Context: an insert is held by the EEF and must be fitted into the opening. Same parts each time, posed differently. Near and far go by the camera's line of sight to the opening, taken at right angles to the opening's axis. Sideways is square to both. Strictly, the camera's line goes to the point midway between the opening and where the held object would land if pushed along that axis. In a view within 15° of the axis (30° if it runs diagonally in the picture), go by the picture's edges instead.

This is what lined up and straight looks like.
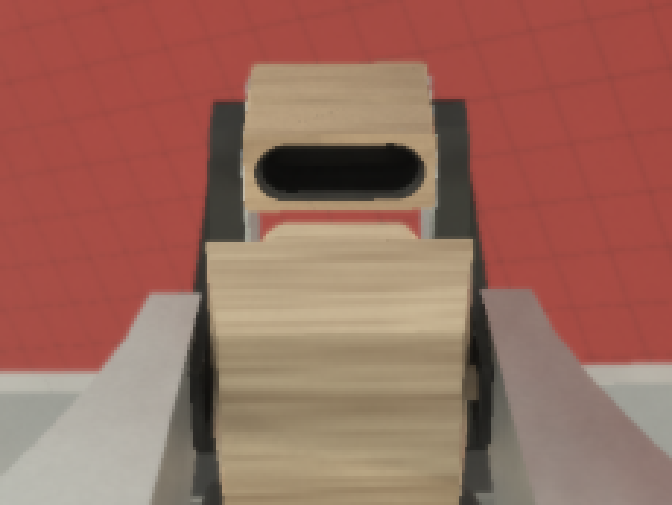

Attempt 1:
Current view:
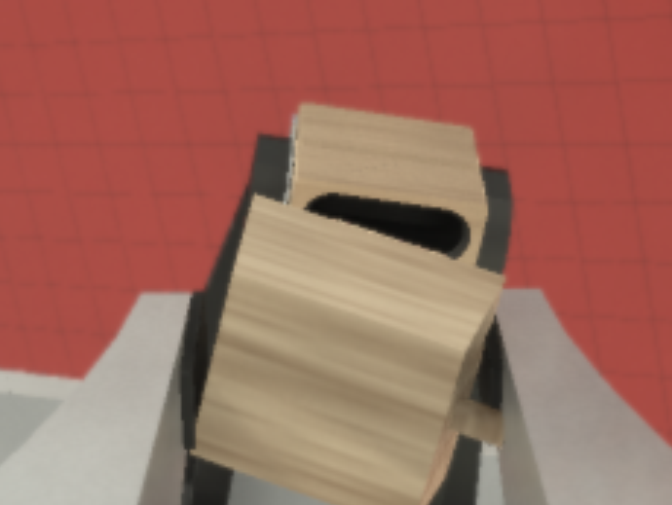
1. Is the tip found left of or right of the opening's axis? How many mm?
0 mm
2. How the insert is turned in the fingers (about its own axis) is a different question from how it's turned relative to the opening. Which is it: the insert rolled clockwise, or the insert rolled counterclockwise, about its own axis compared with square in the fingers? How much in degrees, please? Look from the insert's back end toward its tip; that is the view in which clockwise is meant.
14° clockwise
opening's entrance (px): [385, 229]

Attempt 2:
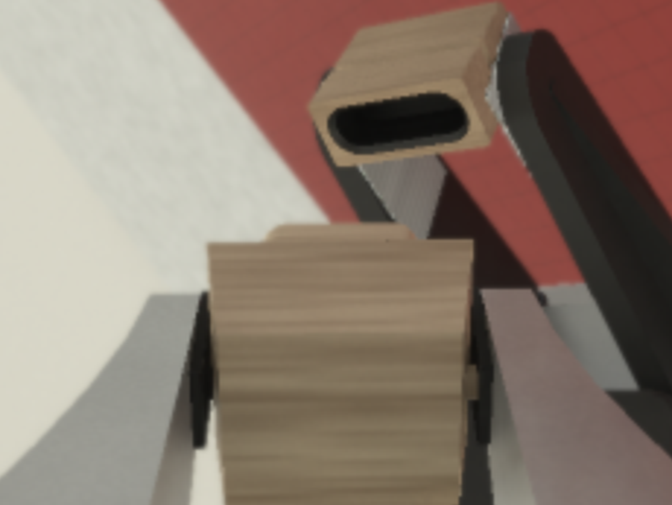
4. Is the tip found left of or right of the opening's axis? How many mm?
1 mm right
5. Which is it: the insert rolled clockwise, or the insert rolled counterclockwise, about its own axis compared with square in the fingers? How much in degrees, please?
0°
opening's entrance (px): [396, 124]

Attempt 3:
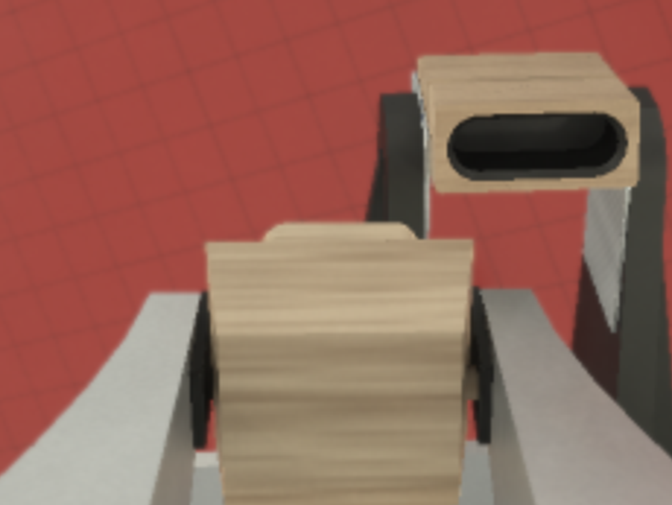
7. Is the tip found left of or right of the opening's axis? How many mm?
28 mm left
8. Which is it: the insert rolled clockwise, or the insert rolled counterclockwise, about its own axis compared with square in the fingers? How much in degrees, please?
0°
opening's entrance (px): [537, 146]

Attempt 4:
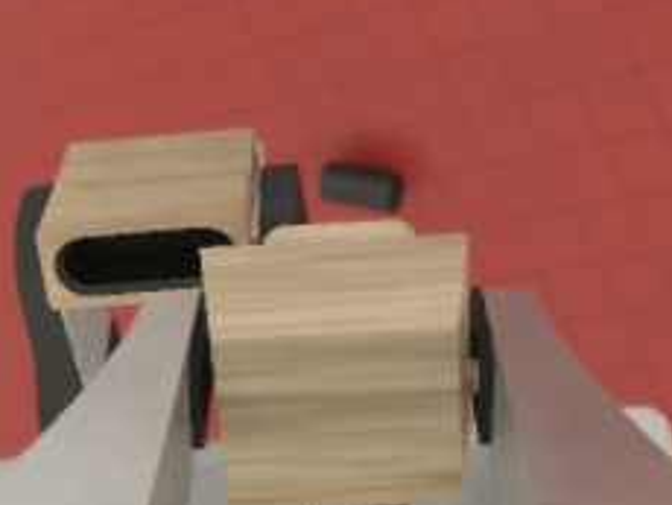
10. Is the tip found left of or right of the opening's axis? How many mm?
24 mm right
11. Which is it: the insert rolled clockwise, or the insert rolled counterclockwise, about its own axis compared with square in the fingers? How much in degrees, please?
3° counterclockwise
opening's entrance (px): [146, 262]
